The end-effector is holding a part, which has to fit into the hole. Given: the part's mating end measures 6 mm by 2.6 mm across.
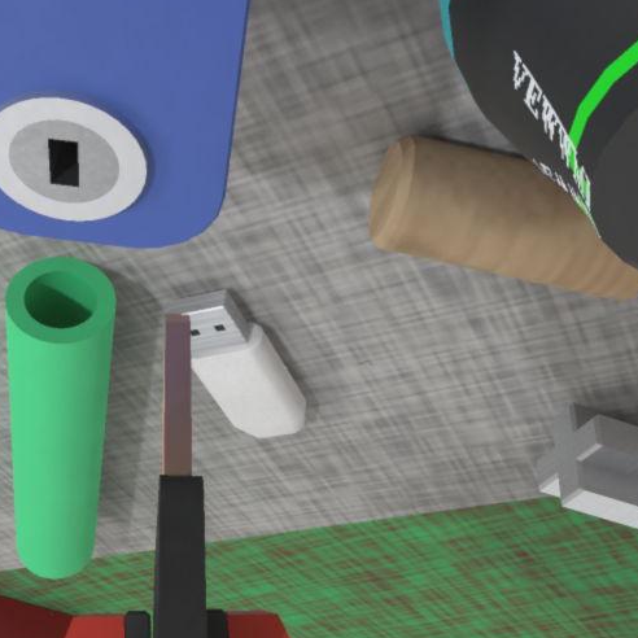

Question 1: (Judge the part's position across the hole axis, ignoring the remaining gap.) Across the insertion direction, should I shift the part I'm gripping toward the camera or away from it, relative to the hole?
I should shift it toward the camera.

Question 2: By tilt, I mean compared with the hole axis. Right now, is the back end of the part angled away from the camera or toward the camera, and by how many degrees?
Toward the camera, 4 degrees

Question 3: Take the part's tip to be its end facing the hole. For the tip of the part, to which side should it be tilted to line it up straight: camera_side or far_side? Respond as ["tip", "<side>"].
["tip", "camera_side"]

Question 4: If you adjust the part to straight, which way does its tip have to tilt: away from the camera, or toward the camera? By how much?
Toward the camera, 4 degrees

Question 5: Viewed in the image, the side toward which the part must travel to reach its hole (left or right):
Left

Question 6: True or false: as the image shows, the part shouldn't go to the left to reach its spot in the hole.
False

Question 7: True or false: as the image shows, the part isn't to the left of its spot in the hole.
True

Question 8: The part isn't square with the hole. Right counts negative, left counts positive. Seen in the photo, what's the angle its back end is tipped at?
-6°

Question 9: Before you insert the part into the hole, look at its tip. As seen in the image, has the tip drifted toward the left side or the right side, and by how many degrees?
The left side, 6 degrees

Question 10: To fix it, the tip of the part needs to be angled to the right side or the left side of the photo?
It needs to be angled to the right side.
